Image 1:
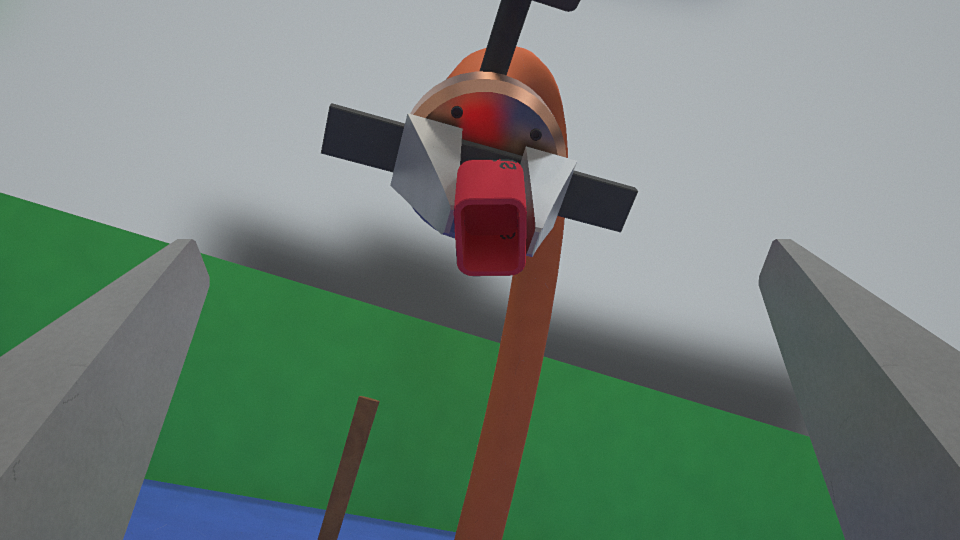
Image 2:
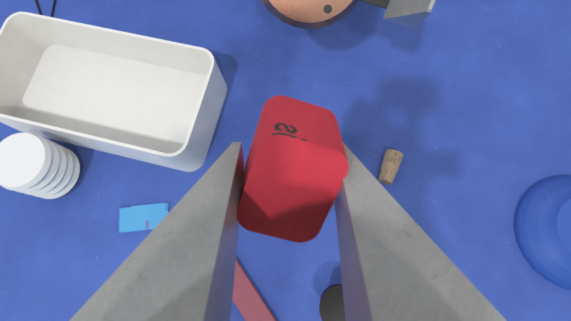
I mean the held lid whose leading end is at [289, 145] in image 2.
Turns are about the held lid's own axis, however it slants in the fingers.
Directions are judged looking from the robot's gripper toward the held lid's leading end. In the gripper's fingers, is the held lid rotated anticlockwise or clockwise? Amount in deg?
Clockwise, 18°
